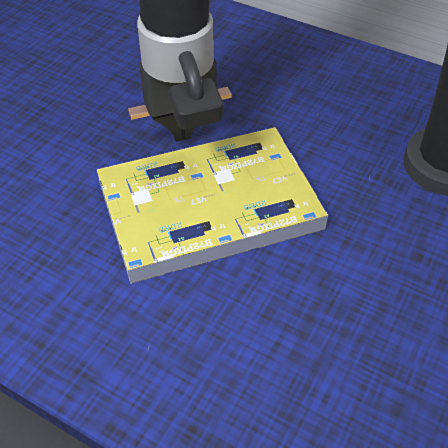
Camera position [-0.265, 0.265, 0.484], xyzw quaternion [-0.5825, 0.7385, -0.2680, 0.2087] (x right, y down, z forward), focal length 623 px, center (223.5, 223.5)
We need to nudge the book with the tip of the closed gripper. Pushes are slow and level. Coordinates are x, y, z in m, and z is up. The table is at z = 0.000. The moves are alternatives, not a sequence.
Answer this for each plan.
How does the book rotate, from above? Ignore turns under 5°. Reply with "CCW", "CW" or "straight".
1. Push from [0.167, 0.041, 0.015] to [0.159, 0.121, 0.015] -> straight
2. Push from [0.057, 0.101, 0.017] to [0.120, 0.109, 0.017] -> CCW
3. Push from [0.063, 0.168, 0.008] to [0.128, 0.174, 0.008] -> straight
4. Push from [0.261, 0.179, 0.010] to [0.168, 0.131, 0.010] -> CW
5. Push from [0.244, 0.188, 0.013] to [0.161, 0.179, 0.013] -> straight
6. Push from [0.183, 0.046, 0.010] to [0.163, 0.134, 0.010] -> straight
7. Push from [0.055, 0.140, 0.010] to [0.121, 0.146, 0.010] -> CCW
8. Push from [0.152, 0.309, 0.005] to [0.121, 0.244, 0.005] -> CCW
